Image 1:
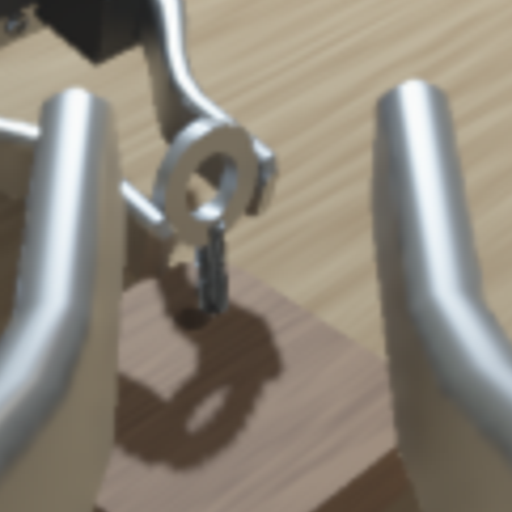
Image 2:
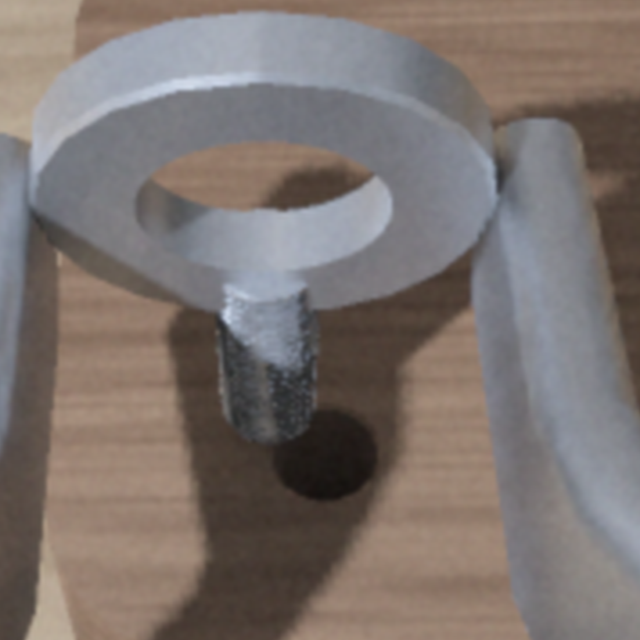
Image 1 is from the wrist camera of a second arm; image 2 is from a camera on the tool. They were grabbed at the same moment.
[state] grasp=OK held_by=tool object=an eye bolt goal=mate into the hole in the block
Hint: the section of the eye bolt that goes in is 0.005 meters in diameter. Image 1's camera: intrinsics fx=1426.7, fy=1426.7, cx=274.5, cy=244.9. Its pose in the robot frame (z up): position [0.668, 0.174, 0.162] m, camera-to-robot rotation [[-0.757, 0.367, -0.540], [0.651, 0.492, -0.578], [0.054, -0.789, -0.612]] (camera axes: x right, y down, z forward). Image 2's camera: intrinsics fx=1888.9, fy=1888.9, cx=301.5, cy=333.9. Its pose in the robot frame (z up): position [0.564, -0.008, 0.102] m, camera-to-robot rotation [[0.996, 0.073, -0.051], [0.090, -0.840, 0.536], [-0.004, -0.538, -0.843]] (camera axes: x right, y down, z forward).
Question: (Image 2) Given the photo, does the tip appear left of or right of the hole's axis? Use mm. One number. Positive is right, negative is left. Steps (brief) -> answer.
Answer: Tip at (269, 403), hole at (324, 452)
Gap along the axis ≈ 1.8 mm
Pushed straight in, it lands at (269, 420)
Its miss has a component of 54.6 px left
Scale that way ≈ 18.74 px/mm
Offset = 54.6 / 18.74 = 2.9 mm
Final answer: -2.9
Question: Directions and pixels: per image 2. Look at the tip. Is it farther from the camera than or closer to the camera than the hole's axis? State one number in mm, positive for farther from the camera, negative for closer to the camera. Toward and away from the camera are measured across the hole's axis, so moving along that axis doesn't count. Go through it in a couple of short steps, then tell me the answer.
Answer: Image 2: tip at (269, 403), hole at (324, 452)
Image 1: tip at (213, 306), hole at (191, 317)
Let g be the gap along the axis, d the offset away from image 2's camera, and s the offset to the right in image 2
s ≈ -2.9 mm
In image 2 it looks 2.5 mm out along the axis: 0.48 g + 0.87 d + 0.03 s = 2.5
In image 1 it looks 1.8 mm out along the axis: 0.76 g - 0.46 d - 0.46 s = 1.8
Solving: g = 1.8 mm, d = 2.0 mm
Final answer: 2.0
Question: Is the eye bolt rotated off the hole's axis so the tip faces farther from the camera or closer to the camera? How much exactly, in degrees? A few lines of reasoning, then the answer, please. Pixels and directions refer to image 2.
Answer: Tip at (269, 403)
30 mm back along its center line: (260, 85)
If it were straight, that would be at (255, 17)
The difference has a component of 64.2 px closer to the camera
At about 19.53 px/mm, that's 64.2 / 19.53 = 3.3 mm
Its top leans asin(3.3 / 30) = 6° that way, so its tip points farther from the camera
Final answer: farther, 6°
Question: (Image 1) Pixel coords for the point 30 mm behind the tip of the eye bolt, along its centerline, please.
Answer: (202, 141)
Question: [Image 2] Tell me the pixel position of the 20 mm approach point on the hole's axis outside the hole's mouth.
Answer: (327, 232)
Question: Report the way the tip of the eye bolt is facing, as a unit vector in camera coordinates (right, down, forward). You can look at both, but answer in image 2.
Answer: [0.00, 0.44, 0.90]
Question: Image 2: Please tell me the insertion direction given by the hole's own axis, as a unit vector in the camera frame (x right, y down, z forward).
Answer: [0.00, 0.54, 0.84]
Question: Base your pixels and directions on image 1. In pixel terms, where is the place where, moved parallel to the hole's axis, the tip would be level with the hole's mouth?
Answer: (213, 315)
